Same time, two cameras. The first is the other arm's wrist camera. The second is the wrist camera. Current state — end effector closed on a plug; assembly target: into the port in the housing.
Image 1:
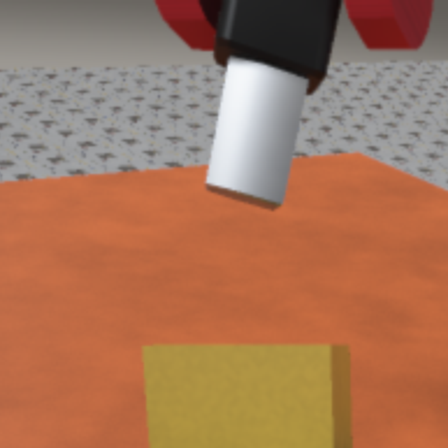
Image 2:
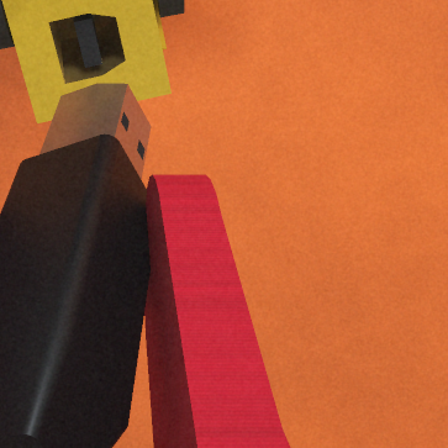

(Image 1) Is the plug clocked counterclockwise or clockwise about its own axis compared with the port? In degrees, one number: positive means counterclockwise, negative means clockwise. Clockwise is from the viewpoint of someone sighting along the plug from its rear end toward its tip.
15.0
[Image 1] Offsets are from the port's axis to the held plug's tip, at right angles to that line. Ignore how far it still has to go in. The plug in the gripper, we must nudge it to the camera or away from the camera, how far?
To the camera, 1.3 mm.
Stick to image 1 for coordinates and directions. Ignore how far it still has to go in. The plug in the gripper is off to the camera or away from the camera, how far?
Away from the camera, 1.3 mm.
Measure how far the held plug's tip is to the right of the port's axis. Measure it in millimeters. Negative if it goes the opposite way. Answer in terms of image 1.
-0.6
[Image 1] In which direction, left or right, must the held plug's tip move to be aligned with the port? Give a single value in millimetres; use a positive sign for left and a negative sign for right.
-0.6
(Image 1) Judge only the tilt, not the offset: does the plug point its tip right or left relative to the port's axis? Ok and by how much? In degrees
14.2° left
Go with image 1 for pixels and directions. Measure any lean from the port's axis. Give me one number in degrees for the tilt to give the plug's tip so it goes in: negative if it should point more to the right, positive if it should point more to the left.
-14.2°
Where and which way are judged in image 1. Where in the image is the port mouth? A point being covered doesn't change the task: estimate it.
x=255, y=345
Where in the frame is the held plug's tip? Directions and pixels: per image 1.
x=242, y=198
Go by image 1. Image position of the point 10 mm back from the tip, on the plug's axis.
x=263, y=93
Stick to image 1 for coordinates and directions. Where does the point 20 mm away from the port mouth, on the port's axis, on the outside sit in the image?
x=245, y=133
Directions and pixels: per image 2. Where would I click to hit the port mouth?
x=88, y=46
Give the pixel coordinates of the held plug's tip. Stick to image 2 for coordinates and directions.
x=108, y=114
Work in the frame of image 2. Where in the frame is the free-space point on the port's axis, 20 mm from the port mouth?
x=104, y=137
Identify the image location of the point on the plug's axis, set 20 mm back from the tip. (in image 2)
x=73, y=247
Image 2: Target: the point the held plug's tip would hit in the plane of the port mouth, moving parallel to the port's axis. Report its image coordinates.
x=97, y=53
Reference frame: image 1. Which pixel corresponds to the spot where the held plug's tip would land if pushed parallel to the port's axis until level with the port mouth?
x=249, y=344
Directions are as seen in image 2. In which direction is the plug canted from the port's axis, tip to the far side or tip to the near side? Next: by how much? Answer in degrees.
0.8° to the near side
